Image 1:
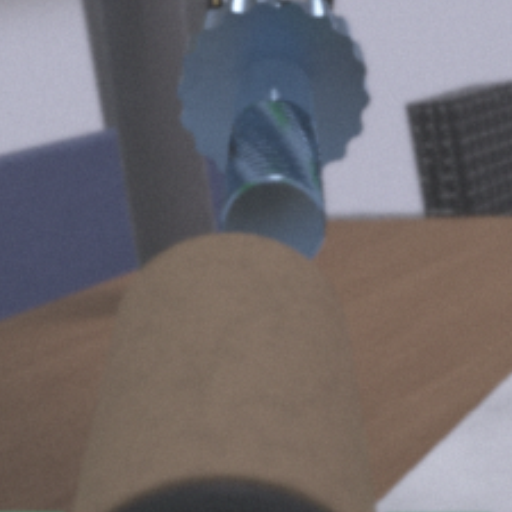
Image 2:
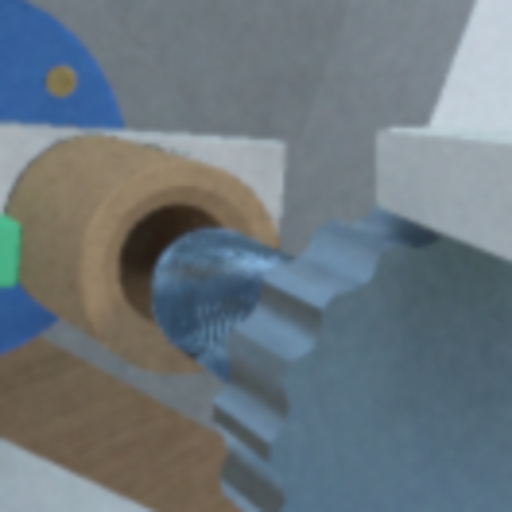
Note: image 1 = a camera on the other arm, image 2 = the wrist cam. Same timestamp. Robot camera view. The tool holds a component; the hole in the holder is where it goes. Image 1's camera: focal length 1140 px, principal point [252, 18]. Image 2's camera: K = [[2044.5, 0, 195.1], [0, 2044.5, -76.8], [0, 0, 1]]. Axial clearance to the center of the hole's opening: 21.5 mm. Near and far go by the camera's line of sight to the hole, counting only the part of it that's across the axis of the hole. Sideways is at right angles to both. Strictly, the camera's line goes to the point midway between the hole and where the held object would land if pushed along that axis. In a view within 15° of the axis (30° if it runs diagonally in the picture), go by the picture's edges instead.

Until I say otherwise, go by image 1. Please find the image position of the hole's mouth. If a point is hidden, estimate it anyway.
[231, 338]
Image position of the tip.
[273, 227]
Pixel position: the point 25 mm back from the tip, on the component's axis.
[273, 146]
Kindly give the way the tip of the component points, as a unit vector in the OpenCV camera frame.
[-0.02, 0.25, -0.97]
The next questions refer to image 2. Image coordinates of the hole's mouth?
[182, 268]
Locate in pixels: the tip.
[211, 291]
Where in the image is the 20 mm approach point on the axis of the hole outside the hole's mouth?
[249, 299]
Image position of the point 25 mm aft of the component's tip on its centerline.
[306, 346]
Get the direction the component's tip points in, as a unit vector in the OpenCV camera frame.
[-0.29, 0.00, 0.96]
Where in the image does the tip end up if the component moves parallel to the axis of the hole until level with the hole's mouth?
[143, 259]
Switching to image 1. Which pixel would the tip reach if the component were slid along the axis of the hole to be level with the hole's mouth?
[277, 331]
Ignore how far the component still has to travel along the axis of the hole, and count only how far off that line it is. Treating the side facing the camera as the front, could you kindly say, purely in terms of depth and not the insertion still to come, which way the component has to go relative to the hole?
Toward the back
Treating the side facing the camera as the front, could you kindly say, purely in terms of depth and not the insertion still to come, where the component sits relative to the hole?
In front of it
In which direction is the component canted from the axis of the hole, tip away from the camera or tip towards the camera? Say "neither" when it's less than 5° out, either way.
neither
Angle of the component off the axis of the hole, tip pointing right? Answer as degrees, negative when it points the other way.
-1
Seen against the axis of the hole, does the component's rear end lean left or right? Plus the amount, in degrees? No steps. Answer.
1° right
